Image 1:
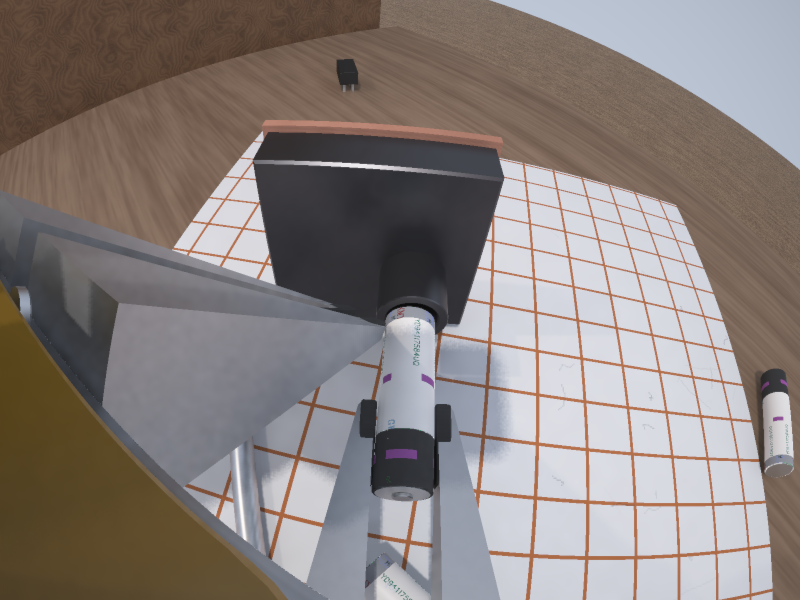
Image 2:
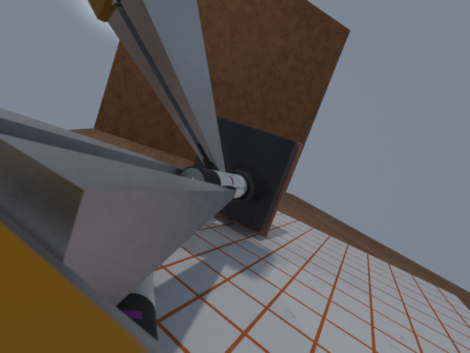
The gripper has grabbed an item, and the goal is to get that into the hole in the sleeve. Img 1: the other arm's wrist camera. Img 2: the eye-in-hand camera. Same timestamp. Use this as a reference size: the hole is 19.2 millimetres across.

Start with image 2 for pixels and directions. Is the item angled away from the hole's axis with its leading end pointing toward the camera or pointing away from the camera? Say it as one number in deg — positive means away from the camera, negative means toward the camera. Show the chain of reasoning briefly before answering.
If it were straight, the item would be seen about 21° from end-on
It's seen about 22° from end-on
Its rear end leans 22 - 21 = 1° away from the camera, so its leading end points toward the camera
So: -1

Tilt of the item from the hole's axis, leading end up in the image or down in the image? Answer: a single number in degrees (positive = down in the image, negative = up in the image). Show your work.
Leading end at (236, 186)
20 mm back along its center line: (225, 185)
If it were straight, that would be at (226, 186)
The difference has a component of 0.9 px up in the image
At about 1.42 px/mm, that's 0.9 / 1.42 = 0.6 mm
Its rear end leans asin(0.6 / 20) = 2° that way, so its leading end points down in the image
So: 2

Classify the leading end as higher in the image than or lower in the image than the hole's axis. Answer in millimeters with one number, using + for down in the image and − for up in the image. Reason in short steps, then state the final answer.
Leading end at (236, 186), hole at (237, 187)
Gap along the axis ≈ 1.3 mm
Pushed straight in, it lands at (236, 186)
Its miss has a component of 1.2 px up in the image
Scale that way ≈ 1.27 px/mm
Offset = 1.2 / 1.27 = 0.9 mm
So: -0.9
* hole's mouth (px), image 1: (412, 320)
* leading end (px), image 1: (410, 321)
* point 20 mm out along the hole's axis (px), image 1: (411, 366)
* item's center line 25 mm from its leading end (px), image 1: (407, 379)
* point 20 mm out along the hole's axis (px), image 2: (227, 187)
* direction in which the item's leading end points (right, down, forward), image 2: [0.38, 0.06, 0.92]
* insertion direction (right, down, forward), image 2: [0.37, 0.03, 0.93]
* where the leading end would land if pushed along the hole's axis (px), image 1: (410, 318)

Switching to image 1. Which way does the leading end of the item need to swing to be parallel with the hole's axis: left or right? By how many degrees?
1 degree left
